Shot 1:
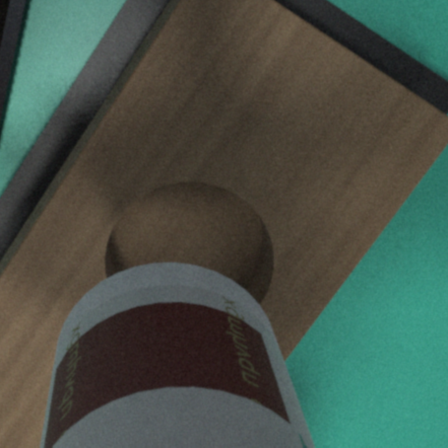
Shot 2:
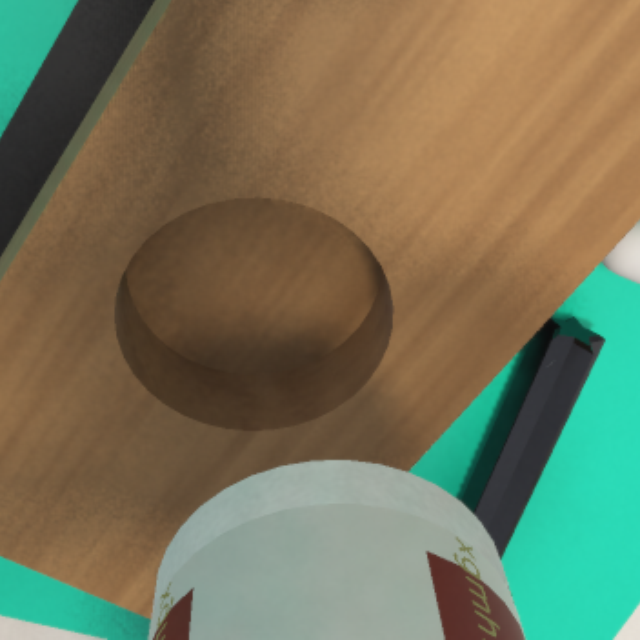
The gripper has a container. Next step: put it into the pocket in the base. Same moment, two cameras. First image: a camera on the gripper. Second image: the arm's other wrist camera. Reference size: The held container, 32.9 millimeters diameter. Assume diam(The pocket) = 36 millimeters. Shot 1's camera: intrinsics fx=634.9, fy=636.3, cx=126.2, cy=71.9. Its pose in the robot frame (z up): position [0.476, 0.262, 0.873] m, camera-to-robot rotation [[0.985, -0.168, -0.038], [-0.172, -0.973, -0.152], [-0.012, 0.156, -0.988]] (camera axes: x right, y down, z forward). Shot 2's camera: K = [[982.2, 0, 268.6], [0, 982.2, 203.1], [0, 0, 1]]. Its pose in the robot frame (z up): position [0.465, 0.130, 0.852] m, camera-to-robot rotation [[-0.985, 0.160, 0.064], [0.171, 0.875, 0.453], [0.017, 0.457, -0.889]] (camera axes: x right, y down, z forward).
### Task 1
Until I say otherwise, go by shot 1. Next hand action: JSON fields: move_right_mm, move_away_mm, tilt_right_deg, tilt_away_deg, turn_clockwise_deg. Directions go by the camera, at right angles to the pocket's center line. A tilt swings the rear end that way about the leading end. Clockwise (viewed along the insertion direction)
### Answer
{"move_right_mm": 6.3, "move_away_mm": 5.1, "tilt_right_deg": 0, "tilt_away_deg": -4, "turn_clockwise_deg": 0}
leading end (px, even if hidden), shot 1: (165, 353)
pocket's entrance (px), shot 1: (189, 263)
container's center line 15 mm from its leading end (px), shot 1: (172, 431)
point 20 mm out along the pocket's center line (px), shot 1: (198, 313)
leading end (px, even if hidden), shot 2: (328, 587)
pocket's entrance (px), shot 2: (254, 321)
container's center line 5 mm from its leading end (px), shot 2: (331, 628)
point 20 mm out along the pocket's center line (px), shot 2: (254, 423)
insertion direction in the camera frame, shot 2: [-0.02, -0.46, 0.89]
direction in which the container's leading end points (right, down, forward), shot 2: [-0.01, -0.39, 0.92]
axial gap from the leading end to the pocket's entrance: 39 mm
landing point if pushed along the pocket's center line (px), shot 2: (307, 347)
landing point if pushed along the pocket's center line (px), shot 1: (156, 244)
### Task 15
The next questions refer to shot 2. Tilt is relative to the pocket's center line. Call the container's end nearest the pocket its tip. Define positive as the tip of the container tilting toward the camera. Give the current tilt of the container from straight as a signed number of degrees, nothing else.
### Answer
-4
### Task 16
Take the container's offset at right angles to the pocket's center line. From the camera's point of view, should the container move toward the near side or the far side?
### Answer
Toward the near side.
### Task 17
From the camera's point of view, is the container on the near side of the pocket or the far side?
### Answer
The far side.
